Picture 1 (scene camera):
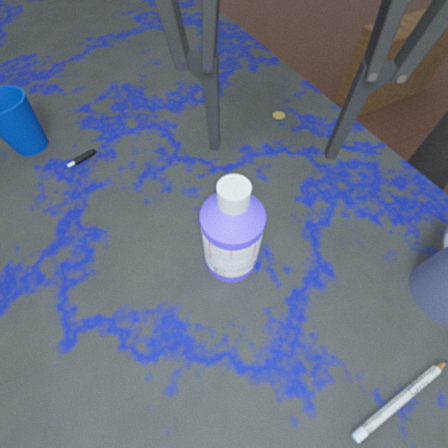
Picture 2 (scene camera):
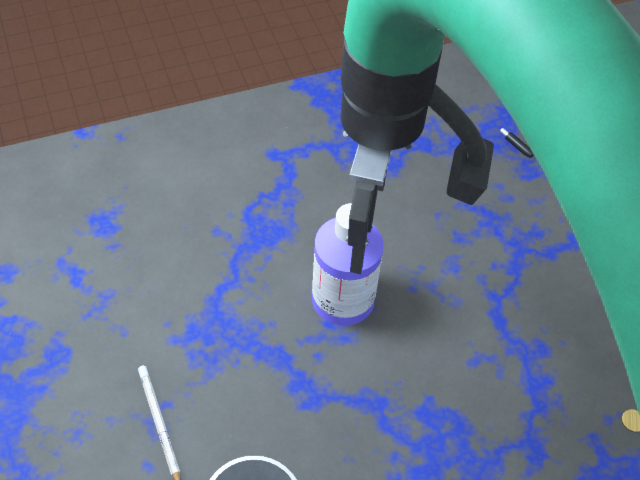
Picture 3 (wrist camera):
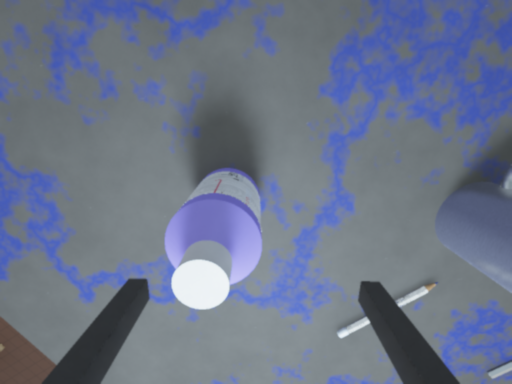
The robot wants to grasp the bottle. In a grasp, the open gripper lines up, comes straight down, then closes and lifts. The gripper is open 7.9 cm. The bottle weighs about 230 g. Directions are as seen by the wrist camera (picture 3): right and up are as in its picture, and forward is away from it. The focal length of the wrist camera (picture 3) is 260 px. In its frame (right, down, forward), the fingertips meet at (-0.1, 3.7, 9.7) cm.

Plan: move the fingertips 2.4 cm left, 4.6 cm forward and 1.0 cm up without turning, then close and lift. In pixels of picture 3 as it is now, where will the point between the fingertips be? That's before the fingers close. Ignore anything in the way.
(211, 240)

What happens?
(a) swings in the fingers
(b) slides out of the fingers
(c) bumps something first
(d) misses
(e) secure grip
b

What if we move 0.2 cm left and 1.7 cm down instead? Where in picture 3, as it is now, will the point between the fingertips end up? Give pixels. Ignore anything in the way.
(249, 334)

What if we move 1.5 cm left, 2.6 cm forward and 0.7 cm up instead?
(223, 255)

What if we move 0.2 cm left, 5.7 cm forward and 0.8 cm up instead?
(251, 240)

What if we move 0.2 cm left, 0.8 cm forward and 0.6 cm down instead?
(248, 296)
